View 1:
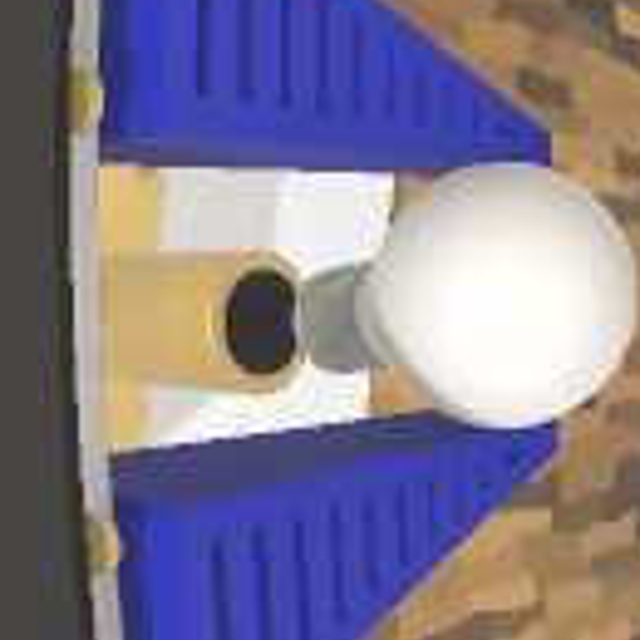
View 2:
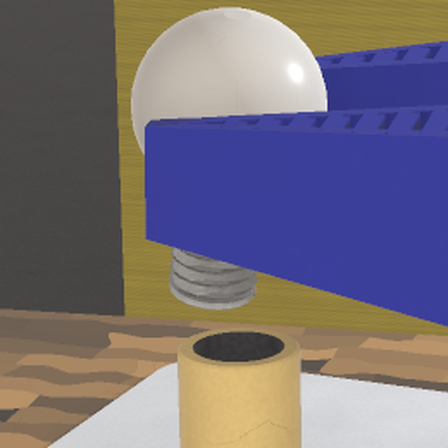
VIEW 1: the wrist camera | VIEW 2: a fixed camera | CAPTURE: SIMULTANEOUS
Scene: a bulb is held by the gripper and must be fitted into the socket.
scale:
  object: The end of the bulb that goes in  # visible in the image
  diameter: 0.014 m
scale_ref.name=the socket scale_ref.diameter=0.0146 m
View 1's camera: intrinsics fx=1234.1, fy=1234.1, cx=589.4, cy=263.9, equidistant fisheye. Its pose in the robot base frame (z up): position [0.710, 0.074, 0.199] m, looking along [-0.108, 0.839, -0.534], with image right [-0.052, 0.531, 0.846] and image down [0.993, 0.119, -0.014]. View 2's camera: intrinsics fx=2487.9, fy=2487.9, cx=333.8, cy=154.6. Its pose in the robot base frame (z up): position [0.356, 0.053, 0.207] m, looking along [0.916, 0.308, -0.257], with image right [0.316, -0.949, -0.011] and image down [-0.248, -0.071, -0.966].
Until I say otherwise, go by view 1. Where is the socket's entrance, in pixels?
(264, 322)
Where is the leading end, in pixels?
(333, 322)
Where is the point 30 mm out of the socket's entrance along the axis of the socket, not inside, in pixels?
(437, 326)
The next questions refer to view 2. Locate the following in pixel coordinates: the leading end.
(212, 291)
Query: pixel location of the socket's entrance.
(238, 346)
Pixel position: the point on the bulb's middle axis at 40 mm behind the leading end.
(234, 54)
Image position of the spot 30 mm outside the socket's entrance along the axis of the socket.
(234, 162)
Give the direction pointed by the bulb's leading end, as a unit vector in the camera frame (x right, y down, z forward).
[-0.10, 0.92, 0.39]
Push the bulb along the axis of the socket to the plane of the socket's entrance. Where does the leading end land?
(213, 345)
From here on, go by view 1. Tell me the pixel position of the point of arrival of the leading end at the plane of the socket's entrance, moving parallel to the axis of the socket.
(286, 320)
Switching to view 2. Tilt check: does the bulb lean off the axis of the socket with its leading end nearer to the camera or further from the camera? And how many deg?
Further, 8°
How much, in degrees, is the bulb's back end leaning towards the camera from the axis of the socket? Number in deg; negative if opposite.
8
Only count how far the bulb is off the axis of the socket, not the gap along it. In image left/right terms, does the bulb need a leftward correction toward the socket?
No
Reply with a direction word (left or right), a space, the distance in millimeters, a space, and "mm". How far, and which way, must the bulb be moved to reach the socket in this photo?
right 4 mm
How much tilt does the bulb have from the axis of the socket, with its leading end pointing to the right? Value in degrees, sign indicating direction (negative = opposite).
-6
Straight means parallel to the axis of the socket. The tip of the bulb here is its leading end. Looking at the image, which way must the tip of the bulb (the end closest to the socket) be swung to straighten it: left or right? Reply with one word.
right
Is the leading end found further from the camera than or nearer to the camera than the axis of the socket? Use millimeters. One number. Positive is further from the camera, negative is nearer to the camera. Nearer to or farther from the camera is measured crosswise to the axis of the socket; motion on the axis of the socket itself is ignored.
1
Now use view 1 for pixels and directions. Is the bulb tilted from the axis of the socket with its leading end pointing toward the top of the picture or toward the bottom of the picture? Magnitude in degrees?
Down, 6°
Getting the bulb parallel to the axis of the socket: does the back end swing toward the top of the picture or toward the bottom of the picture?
Down
